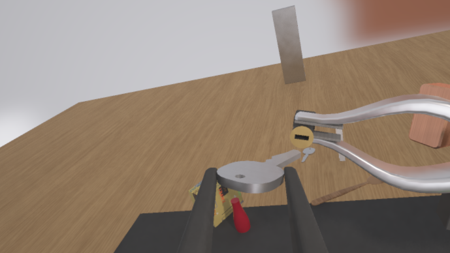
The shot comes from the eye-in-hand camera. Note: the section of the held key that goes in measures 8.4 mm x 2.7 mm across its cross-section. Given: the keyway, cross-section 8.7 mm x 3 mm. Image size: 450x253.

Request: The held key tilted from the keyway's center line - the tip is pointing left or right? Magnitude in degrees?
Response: right, 21 degrees
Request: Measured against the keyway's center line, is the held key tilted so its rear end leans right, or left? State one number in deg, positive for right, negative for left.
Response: -21
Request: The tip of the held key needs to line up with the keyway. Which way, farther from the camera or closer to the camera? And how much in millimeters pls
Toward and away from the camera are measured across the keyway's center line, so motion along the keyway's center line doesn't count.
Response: farther, 1 mm
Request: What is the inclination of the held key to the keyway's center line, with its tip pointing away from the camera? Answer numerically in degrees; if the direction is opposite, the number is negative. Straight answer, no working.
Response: 2
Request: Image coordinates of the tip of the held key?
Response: (295, 152)
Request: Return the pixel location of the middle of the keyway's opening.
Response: (301, 137)
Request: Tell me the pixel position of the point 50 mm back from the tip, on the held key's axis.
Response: (241, 179)
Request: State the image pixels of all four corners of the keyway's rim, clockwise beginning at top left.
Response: (294, 134), (309, 136), (308, 140), (294, 138)
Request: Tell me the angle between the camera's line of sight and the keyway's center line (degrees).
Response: 18 degrees
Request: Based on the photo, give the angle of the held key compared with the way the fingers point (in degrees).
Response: 42 degrees
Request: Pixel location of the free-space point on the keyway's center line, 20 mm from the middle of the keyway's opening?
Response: (299, 148)
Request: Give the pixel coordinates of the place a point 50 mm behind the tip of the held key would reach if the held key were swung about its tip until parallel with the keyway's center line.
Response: (285, 199)
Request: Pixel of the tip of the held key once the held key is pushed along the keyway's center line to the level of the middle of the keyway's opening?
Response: (299, 135)
